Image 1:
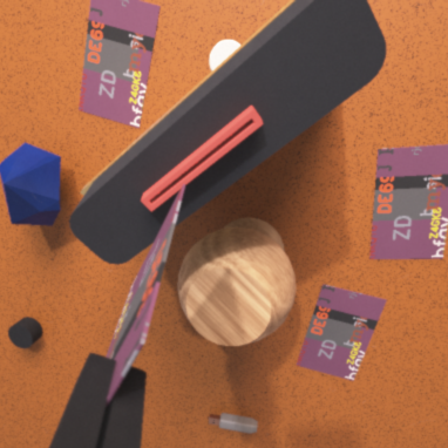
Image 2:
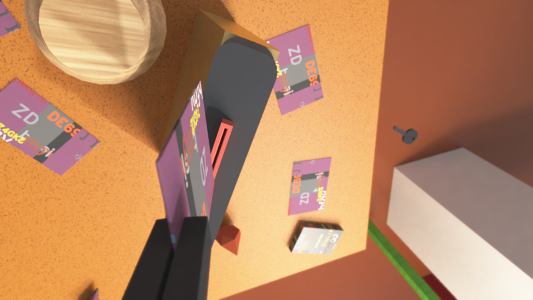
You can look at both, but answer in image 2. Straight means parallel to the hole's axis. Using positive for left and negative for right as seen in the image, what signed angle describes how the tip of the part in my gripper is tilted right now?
2°
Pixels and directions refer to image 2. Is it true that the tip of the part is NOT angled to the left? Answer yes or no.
no
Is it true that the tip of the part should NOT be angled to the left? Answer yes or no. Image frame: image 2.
yes
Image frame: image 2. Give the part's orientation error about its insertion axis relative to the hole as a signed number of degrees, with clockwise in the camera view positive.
-24°
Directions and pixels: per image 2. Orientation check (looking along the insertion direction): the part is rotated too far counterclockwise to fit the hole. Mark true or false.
True
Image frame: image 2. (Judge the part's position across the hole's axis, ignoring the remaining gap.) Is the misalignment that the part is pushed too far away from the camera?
No
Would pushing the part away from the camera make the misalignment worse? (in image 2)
No
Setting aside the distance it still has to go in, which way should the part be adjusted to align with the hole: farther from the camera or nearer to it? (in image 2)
Farther
